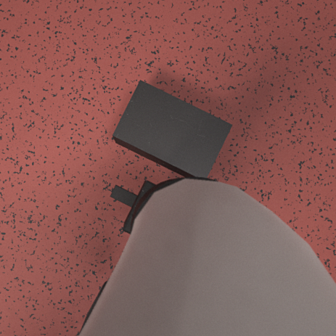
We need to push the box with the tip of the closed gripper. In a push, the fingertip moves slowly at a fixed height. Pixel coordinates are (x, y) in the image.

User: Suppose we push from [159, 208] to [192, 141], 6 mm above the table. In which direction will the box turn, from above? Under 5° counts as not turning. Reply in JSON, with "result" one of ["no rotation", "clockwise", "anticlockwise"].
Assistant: {"result": "anticlockwise"}
